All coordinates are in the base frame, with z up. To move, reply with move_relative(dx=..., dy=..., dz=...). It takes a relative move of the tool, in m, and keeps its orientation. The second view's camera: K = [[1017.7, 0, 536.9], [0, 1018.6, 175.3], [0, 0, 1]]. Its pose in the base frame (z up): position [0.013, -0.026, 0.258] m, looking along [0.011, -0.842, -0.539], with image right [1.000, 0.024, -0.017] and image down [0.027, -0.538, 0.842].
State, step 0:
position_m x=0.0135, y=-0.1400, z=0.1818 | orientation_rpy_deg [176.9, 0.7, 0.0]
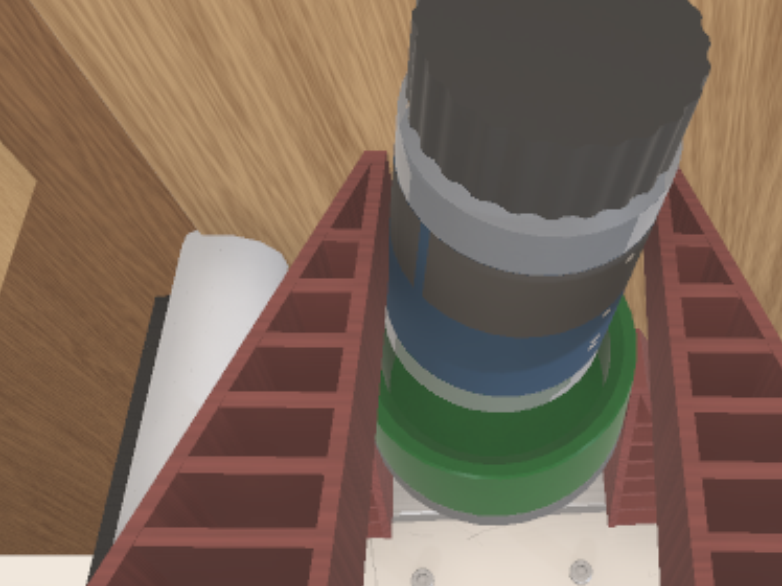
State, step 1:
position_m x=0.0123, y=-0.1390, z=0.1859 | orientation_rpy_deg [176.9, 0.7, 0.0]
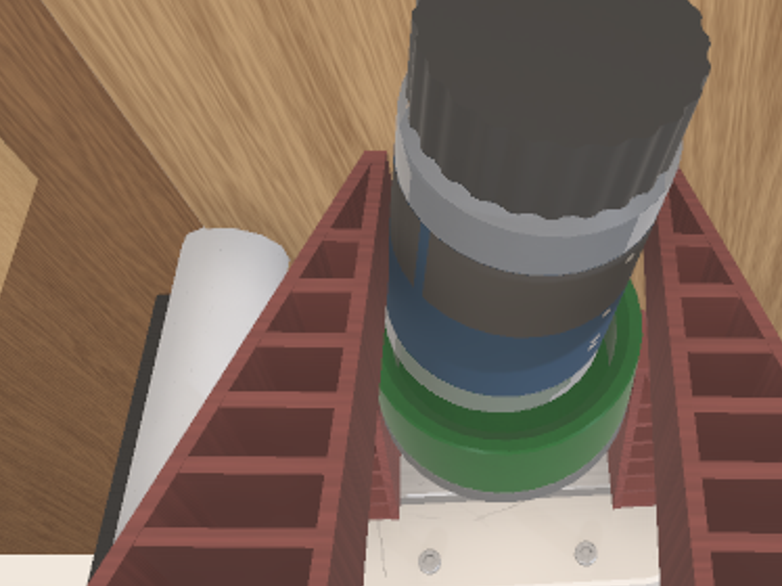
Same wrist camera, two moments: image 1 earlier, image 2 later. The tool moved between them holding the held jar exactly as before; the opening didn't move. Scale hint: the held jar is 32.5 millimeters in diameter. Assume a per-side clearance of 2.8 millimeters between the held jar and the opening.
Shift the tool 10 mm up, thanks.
move_relative(dx=0.0000, dy=0.0000, dz=0.0100)
